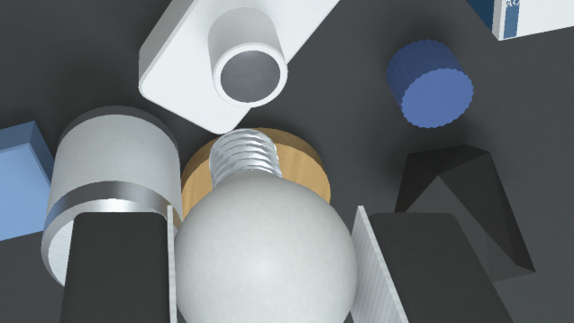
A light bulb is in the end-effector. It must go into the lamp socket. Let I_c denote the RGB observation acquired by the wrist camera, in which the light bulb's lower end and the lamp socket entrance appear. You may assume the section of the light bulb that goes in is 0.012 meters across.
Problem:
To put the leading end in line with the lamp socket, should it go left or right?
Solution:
Right

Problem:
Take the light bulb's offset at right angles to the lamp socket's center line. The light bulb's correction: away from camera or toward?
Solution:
Away from the camera.

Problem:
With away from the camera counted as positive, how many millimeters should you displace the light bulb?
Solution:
4.9 mm

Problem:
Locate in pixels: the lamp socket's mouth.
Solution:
[250, 77]

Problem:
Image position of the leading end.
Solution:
[242, 154]

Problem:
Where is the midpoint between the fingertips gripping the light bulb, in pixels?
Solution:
[260, 244]

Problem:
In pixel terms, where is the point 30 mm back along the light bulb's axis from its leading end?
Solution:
[264, 281]

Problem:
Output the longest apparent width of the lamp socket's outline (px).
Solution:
61 px

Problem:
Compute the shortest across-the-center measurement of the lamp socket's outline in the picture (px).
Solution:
51 px

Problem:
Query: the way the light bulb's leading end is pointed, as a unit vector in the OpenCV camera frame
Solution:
[-0.01, -0.63, 0.78]

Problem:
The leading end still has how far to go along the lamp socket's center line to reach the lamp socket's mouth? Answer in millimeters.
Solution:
32.5 mm

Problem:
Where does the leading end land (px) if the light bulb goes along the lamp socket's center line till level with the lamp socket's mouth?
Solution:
[225, 61]

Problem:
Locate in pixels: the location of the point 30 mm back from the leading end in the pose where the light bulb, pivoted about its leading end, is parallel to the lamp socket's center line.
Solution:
[264, 281]
